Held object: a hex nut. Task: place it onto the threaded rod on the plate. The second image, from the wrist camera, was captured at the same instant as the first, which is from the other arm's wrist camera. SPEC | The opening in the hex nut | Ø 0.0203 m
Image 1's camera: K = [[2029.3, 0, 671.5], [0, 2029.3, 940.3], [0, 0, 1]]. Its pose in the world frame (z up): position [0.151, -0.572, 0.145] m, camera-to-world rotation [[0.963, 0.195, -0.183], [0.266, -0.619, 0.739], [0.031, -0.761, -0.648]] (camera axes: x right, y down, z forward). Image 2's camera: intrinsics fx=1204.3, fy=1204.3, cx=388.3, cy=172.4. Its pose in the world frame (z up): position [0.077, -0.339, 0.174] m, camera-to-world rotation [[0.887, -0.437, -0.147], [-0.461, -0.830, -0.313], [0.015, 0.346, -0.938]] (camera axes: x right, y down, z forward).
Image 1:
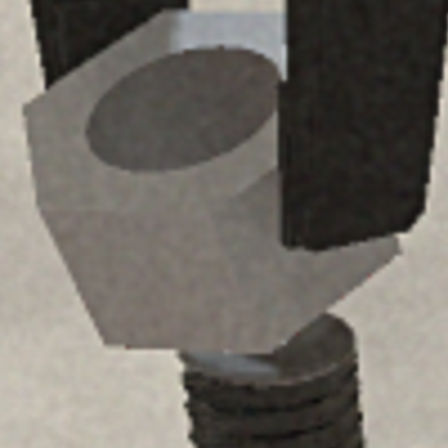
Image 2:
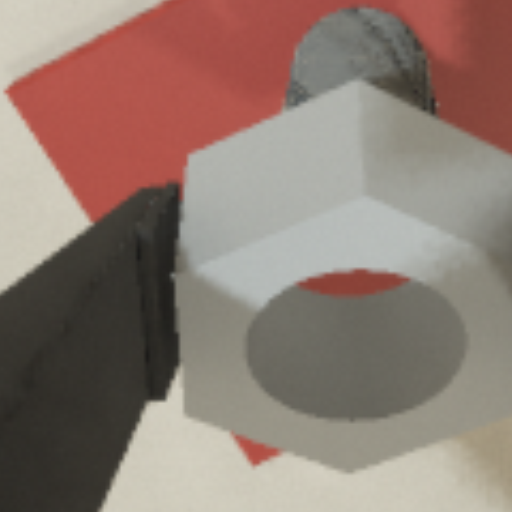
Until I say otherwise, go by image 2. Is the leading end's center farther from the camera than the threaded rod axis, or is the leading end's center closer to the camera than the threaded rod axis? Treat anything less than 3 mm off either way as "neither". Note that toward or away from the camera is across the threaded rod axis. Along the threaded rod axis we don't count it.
neither

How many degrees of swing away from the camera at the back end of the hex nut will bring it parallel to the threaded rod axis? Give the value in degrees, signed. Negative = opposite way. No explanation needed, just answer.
-18.9

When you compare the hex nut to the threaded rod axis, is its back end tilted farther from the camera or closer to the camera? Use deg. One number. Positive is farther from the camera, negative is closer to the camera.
18.9

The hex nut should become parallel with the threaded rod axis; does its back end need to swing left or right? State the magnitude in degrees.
left, 3.1 deg

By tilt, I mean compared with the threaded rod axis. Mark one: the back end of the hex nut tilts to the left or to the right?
right
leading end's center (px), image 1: (242, 250)
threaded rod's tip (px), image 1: (266, 336)
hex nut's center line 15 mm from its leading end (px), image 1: (191, 125)
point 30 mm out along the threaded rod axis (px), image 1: (237, 48)
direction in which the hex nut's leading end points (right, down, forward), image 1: [0.16, 0.55, 0.82]
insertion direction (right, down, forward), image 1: [-0.03, 0.76, 0.65]
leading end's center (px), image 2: (350, 226)
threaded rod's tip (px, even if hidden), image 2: (357, 178)
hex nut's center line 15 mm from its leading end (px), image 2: (355, 333)
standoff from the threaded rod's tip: 9.8 mm
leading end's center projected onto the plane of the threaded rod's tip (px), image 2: (352, 191)
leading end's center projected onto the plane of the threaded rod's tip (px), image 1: (251, 338)

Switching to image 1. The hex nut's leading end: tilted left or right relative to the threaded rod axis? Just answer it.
right

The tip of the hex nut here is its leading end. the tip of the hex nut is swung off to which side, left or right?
right

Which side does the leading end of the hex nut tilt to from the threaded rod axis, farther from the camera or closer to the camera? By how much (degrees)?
farther, 13.3 deg
